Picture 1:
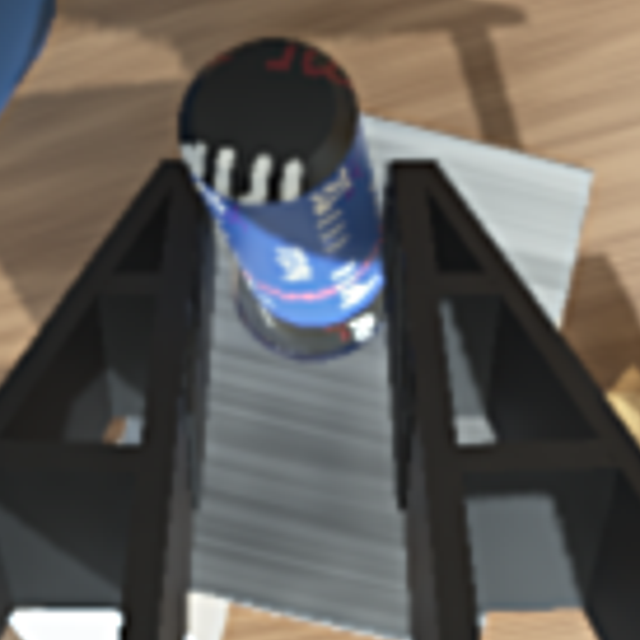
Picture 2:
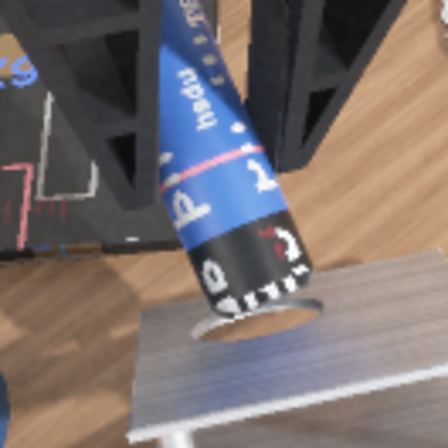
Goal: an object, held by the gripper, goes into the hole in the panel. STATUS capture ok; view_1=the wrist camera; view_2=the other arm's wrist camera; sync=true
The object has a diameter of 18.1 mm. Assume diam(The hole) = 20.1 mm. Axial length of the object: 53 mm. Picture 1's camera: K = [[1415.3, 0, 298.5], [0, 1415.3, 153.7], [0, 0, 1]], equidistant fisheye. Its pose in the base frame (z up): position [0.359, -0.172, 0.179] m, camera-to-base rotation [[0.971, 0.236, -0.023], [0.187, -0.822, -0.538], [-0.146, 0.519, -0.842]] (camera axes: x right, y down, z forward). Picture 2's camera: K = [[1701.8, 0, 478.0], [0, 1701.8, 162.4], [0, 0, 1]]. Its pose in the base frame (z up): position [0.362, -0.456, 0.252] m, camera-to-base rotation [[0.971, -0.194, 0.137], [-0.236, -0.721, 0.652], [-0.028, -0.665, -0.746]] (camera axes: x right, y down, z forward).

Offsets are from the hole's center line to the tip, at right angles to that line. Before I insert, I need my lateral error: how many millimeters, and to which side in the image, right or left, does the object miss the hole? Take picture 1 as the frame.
2.0 mm, right
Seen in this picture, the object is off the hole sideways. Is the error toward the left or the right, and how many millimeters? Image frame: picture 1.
Toward the right, 2.0 mm
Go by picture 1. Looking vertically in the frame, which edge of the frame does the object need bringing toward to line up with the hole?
The top edge
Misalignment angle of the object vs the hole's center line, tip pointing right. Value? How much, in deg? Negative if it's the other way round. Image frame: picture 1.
8
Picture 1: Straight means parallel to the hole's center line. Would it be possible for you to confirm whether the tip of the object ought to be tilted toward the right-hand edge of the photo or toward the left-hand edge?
It ought to be tilted toward the left-hand edge.
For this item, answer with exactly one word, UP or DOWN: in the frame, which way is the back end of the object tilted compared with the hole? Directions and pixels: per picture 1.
UP
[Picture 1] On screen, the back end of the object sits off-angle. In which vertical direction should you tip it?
Down
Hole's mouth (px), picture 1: [312, 280]
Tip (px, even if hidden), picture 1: [328, 288]
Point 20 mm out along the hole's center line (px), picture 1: [314, 278]
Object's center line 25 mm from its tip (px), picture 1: [302, 217]
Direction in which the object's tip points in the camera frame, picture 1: [0.13, 0.41, 0.90]
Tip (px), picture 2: [268, 302]
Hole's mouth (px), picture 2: [257, 318]
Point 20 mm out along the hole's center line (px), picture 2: [233, 200]
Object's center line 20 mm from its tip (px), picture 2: [219, 189]
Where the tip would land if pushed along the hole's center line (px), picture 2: [271, 317]
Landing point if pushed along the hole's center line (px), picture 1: [327, 288]
